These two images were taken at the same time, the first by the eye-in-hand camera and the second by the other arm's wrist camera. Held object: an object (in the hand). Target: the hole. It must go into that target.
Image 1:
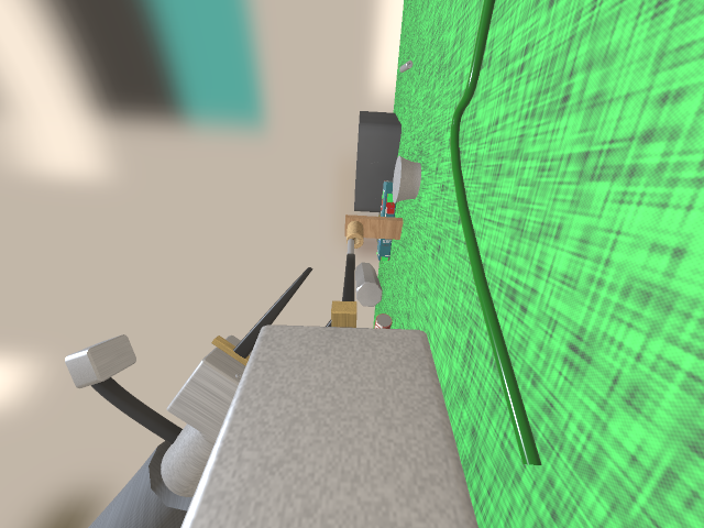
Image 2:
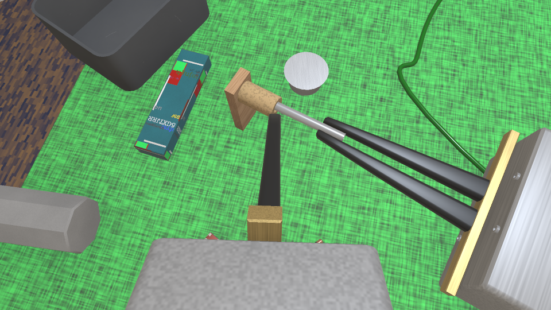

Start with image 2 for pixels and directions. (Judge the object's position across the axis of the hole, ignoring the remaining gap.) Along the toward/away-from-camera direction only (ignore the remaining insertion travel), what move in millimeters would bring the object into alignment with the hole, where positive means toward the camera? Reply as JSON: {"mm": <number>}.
{"mm": -4}
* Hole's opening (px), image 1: (355, 241)
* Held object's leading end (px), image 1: (351, 241)
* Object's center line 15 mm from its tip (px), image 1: (350, 249)
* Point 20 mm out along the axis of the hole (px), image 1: (354, 252)
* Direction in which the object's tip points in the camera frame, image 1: [0.00, -0.54, 0.84]
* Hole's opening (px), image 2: (276, 107)
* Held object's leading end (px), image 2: (276, 105)
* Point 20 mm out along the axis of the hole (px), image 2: (301, 120)
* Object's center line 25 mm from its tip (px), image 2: (308, 121)
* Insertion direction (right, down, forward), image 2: [-0.86, -0.46, 0.20]
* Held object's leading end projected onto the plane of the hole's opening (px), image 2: (276, 105)
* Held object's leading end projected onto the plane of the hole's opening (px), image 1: (351, 241)
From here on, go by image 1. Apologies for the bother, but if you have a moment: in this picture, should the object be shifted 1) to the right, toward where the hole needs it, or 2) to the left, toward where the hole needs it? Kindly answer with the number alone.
1
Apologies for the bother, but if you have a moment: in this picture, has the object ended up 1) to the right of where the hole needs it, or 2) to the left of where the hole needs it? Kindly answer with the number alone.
2
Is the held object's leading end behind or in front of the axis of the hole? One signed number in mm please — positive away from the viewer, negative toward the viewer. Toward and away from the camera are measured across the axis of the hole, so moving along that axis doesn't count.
0
